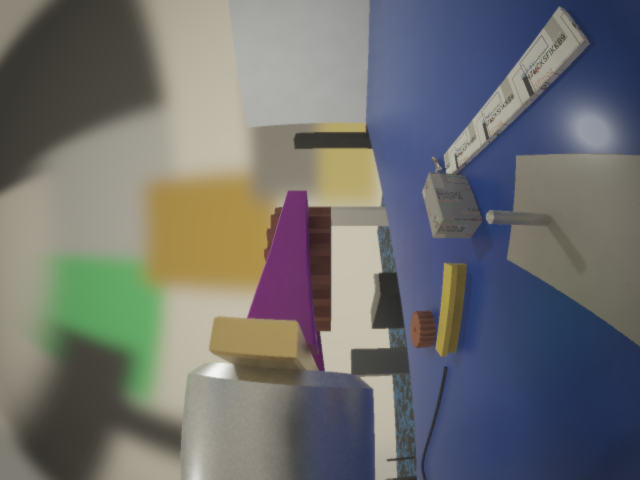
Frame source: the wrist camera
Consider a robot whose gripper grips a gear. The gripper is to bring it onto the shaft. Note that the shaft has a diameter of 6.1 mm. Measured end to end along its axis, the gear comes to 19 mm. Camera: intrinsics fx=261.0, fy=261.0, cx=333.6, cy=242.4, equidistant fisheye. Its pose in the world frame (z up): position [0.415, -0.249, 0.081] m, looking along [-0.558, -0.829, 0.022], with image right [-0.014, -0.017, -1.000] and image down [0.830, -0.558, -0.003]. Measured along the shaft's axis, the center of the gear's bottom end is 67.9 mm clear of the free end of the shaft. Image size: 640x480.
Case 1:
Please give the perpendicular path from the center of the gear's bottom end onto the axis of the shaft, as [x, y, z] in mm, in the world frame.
[-20.1, 8.1, 0.0]
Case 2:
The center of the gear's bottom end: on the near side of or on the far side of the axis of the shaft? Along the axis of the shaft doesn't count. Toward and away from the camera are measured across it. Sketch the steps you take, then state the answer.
Leading end at (330, 268), shaft at (487, 216)
Gap along the axis ≈ 67.9 mm
Pushed straight on, it lands at (493, 266)
Its miss has a component of 5.7 px to the near side
Scale that way ≈ 1.21 px/mm
Offset = 5.7 / 1.21 = 4.7 mm
Answer: near side
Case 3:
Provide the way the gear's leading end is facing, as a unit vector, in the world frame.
[-0.01, -0.02, -1.00]
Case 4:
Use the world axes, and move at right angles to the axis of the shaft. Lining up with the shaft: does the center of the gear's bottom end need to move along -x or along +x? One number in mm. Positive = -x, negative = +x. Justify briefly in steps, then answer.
Move toward the bottom of the picture ≈ -21.1 mm, along [0.82, -0.57, 0.00]
Move to the far side ≈ 4.7 mm, along [-0.57, -0.82, 0.00]
x: -21.1 × 0.82 + 4.7 × -0.57 = -20.0 mm
Answer: 20.0
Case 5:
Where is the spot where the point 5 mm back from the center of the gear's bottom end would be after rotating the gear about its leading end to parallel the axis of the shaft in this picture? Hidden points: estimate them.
(317, 268)
